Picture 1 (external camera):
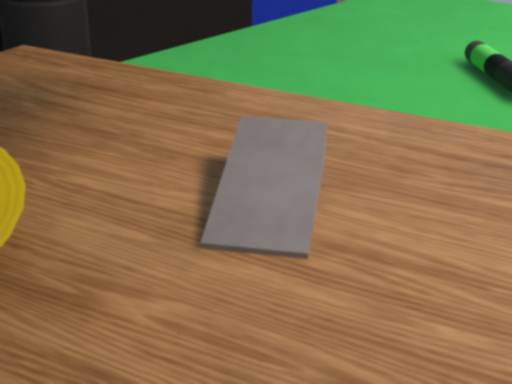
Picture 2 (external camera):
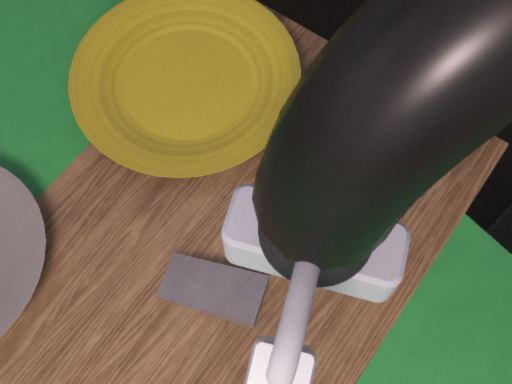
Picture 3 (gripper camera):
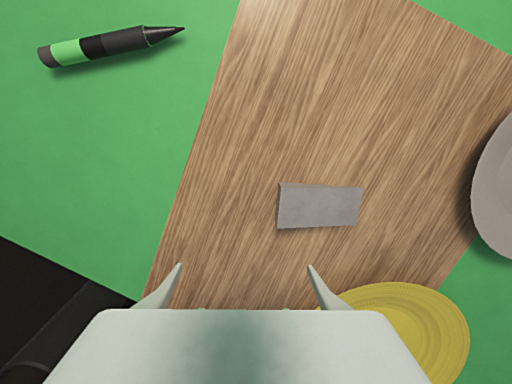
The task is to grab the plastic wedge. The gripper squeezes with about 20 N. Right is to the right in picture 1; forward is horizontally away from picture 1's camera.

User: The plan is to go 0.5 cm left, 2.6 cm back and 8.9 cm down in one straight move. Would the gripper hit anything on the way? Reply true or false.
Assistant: false
